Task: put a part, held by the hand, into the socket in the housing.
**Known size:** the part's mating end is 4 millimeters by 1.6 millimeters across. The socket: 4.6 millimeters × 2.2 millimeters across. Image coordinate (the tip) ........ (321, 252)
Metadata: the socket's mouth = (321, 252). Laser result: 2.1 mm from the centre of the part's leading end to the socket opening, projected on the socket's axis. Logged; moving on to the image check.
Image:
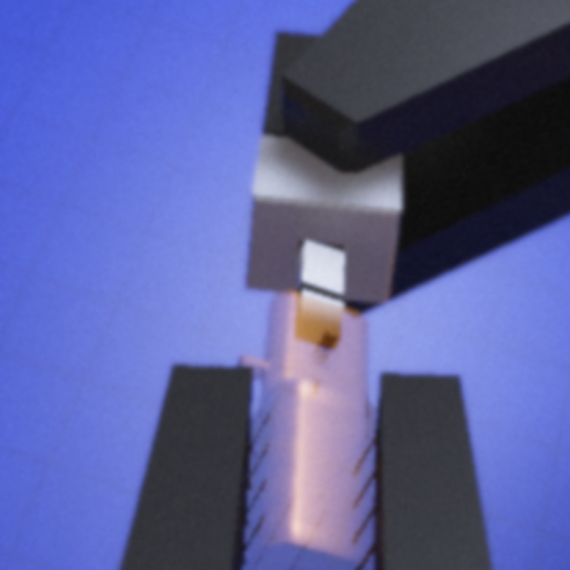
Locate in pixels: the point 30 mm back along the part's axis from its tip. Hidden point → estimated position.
(311, 489)

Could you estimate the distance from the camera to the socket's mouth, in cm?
17.6 cm

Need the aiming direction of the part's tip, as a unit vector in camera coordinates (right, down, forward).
[0.01, -0.47, 0.88]

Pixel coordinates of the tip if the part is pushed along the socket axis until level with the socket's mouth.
(322, 238)

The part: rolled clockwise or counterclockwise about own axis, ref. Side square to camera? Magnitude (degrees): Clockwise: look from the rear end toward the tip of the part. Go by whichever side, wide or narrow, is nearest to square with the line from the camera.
clockwise, 20°

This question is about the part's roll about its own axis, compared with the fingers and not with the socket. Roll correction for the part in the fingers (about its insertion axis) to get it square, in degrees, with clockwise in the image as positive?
-20°

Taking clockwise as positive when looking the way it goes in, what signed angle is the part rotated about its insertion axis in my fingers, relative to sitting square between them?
20°

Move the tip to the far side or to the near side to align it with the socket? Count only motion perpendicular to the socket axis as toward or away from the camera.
far side

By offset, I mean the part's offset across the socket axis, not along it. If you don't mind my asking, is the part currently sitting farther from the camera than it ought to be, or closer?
closer

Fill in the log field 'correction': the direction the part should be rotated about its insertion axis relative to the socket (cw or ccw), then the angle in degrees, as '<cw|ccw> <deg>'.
ccw 17

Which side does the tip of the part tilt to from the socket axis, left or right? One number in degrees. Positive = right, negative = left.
-1

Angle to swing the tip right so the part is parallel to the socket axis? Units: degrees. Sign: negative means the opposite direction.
1
